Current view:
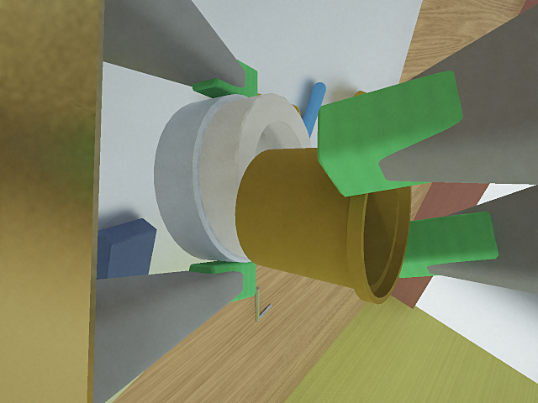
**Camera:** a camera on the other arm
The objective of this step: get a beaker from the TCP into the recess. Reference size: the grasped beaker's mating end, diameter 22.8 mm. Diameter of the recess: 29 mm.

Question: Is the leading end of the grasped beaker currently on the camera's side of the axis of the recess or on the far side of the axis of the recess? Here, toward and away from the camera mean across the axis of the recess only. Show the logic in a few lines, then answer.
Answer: Leading end at (271, 207), recess at (284, 176)
Gap along the axis ≈ 9.4 mm
Pushed straight in, it lands at (232, 208)
Its miss has a component of 52.3 px towards the camera
Scale that way ≈ 2.23 px/mm
Offset = 52.3 / 2.23 = 23.5 mm
Final answer: camera's side

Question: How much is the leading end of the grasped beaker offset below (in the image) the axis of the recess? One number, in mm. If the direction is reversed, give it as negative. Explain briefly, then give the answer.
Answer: Leading end at (271, 207), recess at (284, 176)
Gap along the axis ≈ 9.4 mm
Pushed straight in, it lands at (232, 208)
Its miss has a component of 29.2 px down in the image
Scale that way ≈ 4.25 px/mm
Offset = 29.2 / 4.25 = 6.9 mm
Final answer: 6.9

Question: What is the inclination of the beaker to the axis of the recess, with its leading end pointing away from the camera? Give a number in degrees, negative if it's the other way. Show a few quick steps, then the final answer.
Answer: If it were straight, the beaker would be seen about 60° from end-on
It's seen about 57° from end-on
Its rear end leans 60 - 57 = 3° towards the camera, so its leading end points away from the camera
Final answer: 3

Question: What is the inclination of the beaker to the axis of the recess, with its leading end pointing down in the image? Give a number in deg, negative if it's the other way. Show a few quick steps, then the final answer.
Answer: Leading end at (271, 207)
20 mm back along its center line: (371, 218)
If it were straight, that would be at (373, 205)
The difference has a component of 12.0 px down in the image
At about 5.91 px/mm, that's 12.0 / 5.91 = 2.0 mm
Its rear end leans asin(2.0 / 20) = 6° that way, so its leading end points up in the image
Final answer: -6

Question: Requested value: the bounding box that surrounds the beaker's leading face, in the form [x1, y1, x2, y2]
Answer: [235, 149, 299, 265]

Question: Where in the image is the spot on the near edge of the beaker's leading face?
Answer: (235, 211)

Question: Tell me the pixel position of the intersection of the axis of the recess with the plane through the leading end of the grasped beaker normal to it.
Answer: (317, 174)
